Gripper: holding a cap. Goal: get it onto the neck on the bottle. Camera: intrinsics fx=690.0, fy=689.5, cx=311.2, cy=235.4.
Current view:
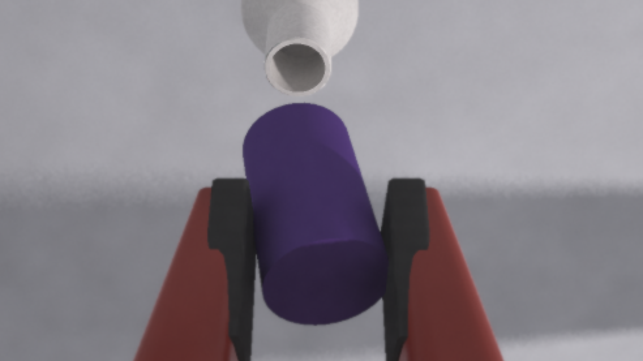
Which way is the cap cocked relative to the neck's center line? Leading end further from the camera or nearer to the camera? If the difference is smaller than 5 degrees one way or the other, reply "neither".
neither
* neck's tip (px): [297, 68]
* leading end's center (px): [296, 146]
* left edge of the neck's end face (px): [264, 67]
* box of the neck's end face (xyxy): [264, 38, 331, 97]
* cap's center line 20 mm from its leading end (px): [315, 231]
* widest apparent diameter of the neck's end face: 67 px
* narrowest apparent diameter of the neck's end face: 59 px
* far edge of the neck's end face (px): [296, 97]
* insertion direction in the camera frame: [0.00, -0.71, 0.71]
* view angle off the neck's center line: 31 degrees
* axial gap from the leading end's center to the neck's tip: 24.3 mm
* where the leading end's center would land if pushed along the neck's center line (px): [298, 68]
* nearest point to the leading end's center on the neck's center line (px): [295, 147]
